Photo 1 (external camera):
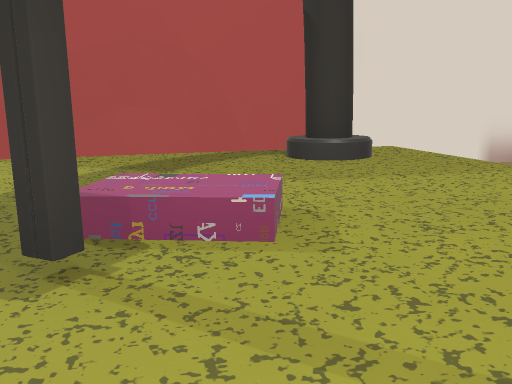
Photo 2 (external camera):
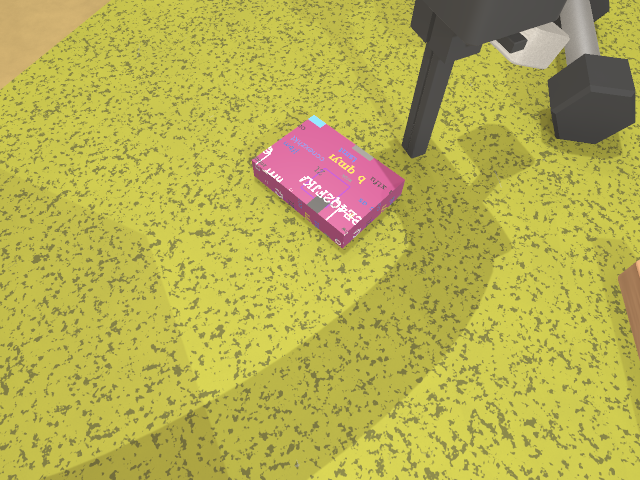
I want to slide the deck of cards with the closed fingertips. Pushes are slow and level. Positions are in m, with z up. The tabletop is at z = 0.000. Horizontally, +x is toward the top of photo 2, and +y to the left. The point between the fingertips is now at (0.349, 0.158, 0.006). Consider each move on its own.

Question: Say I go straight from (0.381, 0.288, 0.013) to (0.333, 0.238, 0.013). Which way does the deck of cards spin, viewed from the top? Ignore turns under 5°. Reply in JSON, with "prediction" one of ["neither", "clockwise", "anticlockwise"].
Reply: {"prediction": "neither"}

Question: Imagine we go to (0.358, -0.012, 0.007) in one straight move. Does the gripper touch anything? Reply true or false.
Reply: true

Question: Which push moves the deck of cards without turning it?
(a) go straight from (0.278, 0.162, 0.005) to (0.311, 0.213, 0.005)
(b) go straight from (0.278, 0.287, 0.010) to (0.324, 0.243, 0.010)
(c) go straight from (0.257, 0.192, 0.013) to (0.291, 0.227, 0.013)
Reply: (a)

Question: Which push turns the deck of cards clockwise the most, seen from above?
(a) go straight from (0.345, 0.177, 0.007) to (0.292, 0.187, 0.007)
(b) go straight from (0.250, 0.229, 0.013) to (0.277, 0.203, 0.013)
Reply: (a)

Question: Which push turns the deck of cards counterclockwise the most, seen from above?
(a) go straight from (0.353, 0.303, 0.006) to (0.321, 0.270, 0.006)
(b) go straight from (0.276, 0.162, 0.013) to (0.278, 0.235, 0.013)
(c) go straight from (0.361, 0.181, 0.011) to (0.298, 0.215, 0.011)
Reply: (a)
